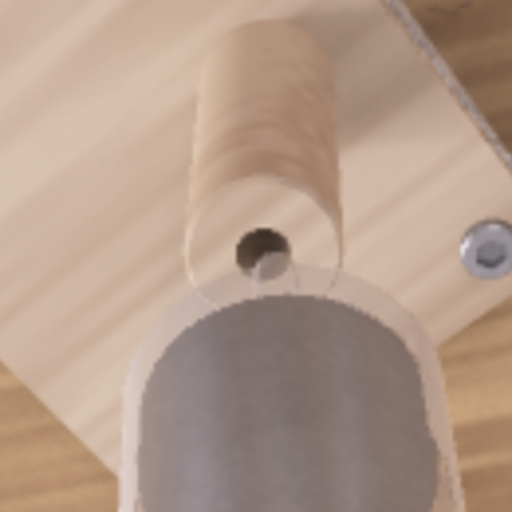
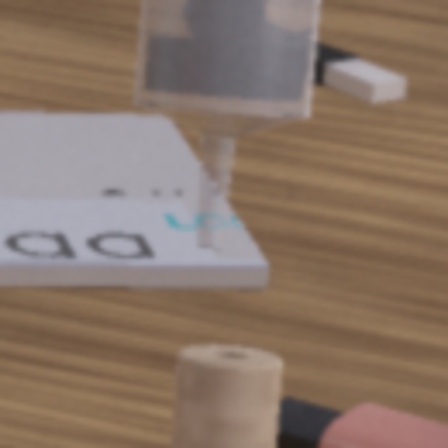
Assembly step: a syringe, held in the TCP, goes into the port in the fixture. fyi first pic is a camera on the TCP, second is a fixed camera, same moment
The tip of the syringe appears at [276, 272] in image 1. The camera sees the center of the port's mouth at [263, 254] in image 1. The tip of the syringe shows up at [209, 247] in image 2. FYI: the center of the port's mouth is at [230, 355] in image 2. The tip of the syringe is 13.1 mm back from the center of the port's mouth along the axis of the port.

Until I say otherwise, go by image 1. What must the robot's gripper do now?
Tilt the syringe's rear end 2° left and 5° towards the camera, pivoting on its tip. Shift the syringe 0.9 mm left and 5.0 mm away from the camera. Then guide it straight in.
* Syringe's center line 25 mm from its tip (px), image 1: [289, 497]
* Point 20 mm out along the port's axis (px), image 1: [260, 386]
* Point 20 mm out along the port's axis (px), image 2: [243, 185]
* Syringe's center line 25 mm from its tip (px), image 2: [228, 28]
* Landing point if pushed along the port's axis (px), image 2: [200, 359]
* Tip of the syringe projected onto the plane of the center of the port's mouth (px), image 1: [277, 191]
